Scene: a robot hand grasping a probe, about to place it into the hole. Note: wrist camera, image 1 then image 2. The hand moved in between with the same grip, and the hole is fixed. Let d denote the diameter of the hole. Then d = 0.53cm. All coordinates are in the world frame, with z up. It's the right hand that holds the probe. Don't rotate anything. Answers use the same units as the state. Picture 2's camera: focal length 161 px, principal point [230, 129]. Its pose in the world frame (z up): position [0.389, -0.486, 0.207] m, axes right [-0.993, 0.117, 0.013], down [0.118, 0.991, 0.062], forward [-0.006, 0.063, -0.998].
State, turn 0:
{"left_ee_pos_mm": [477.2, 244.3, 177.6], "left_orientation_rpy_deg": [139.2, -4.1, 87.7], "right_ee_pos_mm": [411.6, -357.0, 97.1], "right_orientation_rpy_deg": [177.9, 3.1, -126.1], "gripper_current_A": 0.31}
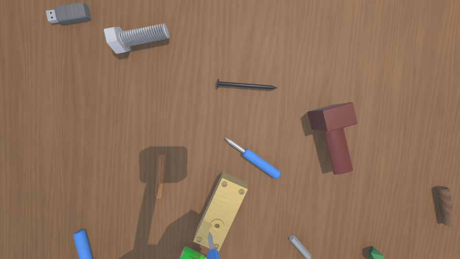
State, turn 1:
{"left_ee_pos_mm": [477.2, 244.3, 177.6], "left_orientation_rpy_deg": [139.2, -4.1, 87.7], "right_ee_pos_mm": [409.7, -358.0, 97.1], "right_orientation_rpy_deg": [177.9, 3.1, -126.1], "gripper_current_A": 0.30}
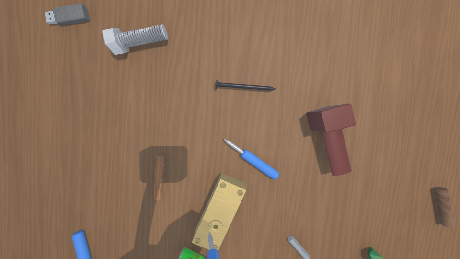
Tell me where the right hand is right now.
[409.7, -358.0, 97.1]
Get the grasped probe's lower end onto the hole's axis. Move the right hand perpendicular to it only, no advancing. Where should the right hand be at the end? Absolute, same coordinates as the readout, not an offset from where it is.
[403.0, -359.2, 97.1]
